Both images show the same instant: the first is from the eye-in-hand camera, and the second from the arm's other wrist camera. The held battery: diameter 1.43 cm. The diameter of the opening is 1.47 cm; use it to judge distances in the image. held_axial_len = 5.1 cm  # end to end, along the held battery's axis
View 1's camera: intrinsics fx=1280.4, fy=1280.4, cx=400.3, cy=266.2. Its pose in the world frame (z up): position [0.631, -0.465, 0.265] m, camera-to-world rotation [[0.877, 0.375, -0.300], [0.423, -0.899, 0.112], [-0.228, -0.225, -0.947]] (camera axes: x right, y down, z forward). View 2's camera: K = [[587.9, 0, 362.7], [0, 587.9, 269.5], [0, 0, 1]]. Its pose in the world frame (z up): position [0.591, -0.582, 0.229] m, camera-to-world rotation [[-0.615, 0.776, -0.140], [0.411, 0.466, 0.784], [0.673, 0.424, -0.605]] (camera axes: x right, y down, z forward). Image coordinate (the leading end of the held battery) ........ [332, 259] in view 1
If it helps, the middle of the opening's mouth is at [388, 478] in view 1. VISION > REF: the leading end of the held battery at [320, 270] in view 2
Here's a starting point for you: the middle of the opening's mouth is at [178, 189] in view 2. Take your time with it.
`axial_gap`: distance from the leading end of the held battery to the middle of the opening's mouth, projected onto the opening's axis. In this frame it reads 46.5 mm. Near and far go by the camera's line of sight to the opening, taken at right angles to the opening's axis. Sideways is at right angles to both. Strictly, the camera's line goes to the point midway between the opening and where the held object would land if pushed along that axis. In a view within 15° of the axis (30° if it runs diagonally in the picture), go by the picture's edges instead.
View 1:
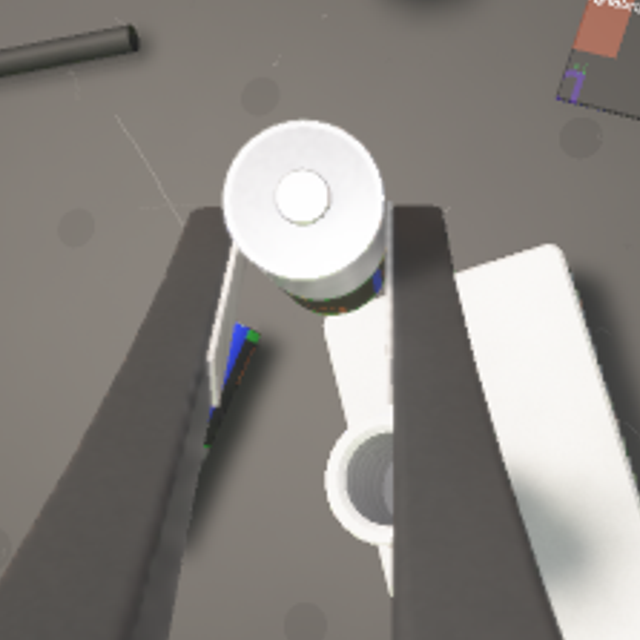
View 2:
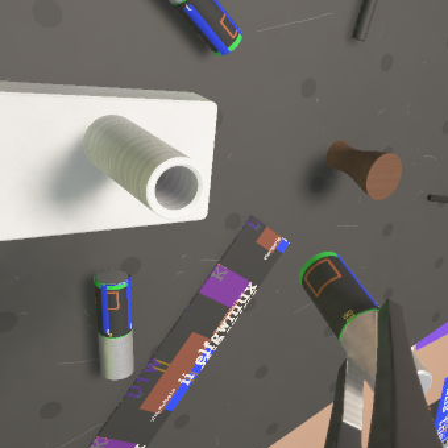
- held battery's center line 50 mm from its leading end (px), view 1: [303, 198]
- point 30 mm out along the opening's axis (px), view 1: [335, 463]
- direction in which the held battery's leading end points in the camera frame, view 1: [0.00, 0.10, 0.99]
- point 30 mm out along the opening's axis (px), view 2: [229, 225]
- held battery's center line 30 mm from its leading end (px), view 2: [369, 338]
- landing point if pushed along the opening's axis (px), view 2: [236, 213]
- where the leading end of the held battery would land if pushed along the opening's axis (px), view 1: [413, 325]

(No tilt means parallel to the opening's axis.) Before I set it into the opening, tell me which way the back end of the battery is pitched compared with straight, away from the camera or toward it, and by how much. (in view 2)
Toward the camera by 2.9°

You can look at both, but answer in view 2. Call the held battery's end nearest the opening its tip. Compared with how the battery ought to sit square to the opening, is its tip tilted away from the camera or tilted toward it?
Away from the camera

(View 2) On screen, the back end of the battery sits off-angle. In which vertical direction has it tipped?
Down

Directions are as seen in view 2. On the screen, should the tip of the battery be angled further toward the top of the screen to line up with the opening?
No

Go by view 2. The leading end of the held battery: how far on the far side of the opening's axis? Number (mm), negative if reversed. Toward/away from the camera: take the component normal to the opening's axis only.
24.1

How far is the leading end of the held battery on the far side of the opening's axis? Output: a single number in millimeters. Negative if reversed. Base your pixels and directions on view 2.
24.1
